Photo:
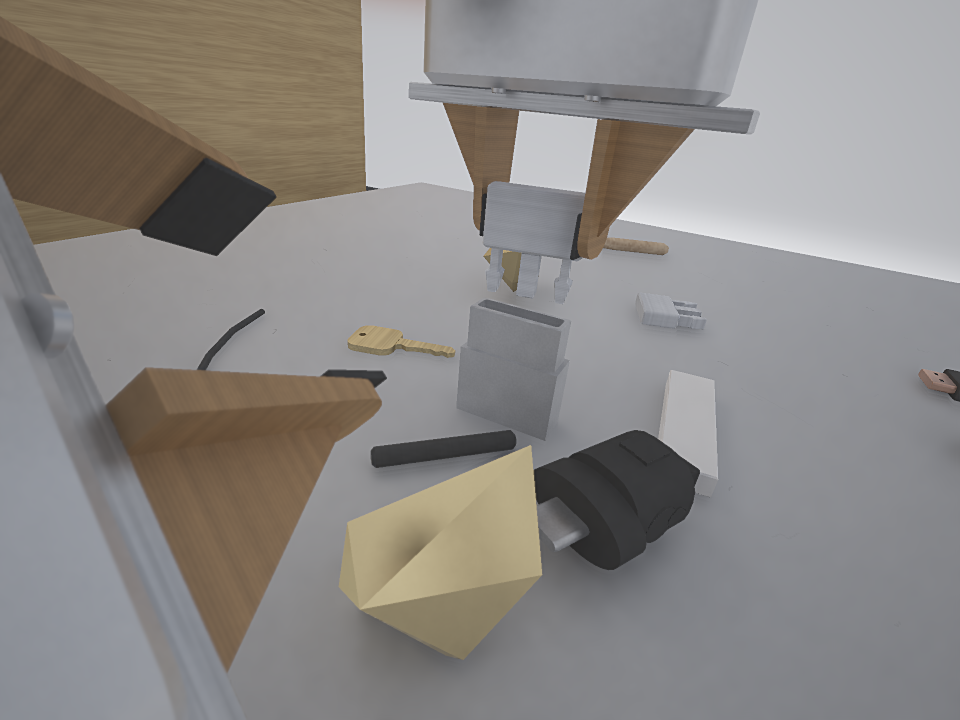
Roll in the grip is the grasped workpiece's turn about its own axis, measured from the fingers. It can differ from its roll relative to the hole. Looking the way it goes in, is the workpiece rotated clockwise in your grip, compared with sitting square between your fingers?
No

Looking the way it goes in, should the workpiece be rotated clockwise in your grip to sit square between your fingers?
Yes

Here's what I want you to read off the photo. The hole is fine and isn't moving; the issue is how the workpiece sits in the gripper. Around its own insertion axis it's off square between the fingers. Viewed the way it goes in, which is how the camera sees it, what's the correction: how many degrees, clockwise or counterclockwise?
20 degrees clockwise

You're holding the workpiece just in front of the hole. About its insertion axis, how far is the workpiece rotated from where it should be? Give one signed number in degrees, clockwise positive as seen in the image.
-12°

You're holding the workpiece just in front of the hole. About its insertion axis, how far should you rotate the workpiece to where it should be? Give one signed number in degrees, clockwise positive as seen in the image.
+12°

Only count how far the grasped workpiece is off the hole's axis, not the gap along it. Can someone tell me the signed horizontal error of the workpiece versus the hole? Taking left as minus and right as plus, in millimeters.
+1 mm

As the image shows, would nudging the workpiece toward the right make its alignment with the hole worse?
Yes

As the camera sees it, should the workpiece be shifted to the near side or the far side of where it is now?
the near side
